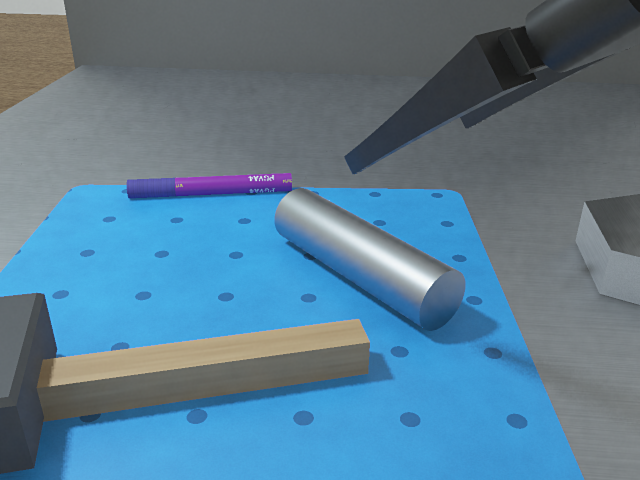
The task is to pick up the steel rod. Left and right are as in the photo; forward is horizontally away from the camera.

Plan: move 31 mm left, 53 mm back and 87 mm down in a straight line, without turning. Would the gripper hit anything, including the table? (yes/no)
yes
